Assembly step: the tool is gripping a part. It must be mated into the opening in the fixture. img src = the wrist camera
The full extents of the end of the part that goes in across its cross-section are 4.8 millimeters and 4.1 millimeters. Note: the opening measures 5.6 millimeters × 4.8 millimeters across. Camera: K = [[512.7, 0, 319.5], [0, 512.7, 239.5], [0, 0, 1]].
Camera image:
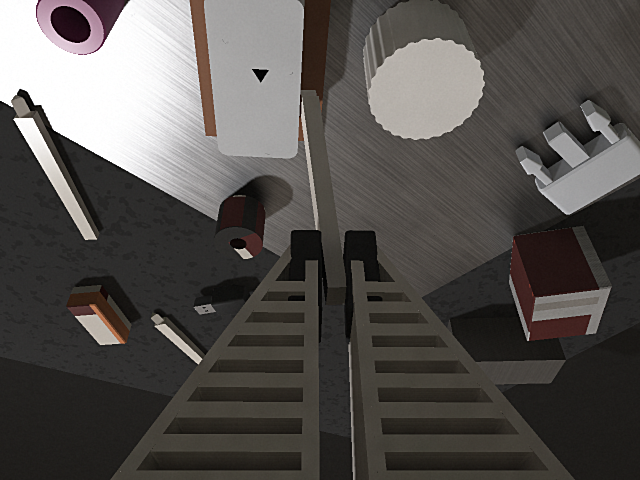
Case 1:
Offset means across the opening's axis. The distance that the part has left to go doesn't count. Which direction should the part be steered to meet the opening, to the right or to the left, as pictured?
It should be steered to the left.

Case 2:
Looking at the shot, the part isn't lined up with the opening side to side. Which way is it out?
Right

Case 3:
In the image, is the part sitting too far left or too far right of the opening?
Right

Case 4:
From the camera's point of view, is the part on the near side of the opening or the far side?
The far side.

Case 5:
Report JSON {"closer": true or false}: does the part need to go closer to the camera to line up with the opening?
{"closer": true}

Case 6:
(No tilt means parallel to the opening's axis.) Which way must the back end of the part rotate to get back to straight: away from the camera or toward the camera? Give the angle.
Away from the camera, 2°

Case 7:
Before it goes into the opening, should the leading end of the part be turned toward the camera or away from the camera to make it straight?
toward

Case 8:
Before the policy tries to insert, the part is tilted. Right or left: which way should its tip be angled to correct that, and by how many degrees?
Right, 5 degrees

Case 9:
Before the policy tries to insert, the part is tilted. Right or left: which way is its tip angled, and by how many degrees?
Left, 5 degrees

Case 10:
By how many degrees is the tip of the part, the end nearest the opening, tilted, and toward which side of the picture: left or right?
5° to the left
